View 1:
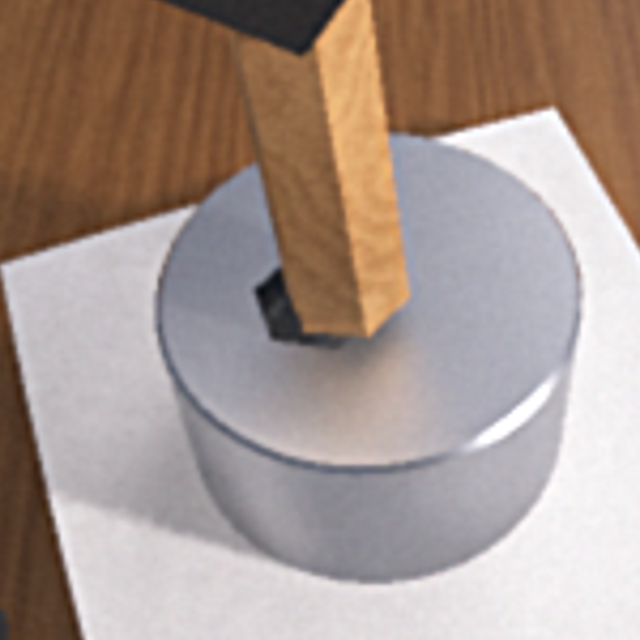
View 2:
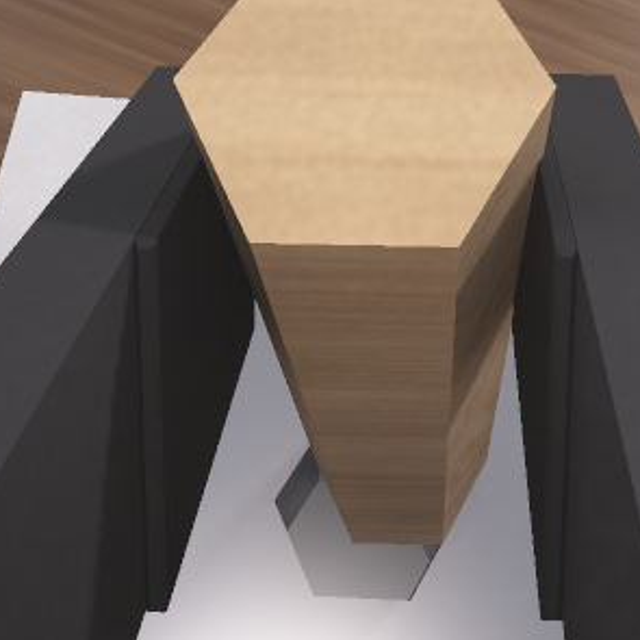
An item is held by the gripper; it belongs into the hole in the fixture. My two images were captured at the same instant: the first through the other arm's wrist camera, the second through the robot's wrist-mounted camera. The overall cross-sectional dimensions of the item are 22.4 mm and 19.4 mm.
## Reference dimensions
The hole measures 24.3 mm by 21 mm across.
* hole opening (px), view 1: (317, 298)
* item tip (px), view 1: (347, 292)
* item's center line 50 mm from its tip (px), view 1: (305, 68)
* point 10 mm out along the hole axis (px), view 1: (313, 263)
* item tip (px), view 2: (400, 459)
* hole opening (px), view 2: (367, 505)
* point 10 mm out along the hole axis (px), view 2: (373, 487)
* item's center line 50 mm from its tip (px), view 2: (389, 348)
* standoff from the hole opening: 4 mm
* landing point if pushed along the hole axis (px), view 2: (397, 467)
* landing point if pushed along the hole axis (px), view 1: (349, 306)

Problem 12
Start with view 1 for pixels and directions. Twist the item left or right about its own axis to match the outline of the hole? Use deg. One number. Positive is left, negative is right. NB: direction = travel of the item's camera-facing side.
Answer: 1

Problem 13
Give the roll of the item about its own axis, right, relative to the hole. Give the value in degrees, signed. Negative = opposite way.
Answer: 1

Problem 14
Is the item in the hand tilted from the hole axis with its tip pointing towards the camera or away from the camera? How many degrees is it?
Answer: towards, 6°

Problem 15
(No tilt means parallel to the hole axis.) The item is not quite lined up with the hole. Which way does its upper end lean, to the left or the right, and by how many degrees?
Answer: To the left, 4°

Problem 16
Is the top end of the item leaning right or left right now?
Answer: Left

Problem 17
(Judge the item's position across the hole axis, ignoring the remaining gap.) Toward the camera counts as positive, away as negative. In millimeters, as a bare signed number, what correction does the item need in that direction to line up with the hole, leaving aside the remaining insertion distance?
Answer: -3

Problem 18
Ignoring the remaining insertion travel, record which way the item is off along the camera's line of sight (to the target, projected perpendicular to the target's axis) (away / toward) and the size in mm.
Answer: Toward, 3 mm

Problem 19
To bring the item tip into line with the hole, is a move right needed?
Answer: no

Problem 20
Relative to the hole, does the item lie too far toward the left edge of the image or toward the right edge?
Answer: It lies too far toward the right edge.

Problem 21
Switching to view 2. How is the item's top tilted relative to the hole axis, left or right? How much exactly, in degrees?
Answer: left, 6°

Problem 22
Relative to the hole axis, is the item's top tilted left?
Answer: yes
